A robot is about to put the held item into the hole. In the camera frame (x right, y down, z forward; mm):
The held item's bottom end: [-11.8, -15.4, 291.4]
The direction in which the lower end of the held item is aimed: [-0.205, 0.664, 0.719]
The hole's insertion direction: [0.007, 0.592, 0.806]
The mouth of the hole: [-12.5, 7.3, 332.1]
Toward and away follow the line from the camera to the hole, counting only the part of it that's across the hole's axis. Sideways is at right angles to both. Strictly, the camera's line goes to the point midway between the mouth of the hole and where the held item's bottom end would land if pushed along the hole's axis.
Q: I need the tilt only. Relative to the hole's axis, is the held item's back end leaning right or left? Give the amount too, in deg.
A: Right, 13°
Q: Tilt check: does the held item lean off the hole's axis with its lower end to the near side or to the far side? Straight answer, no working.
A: Near side
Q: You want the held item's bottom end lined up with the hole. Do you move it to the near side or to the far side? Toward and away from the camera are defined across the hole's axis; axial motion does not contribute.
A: Far side
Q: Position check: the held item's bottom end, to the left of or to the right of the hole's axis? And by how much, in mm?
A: Right, 0.6 mm
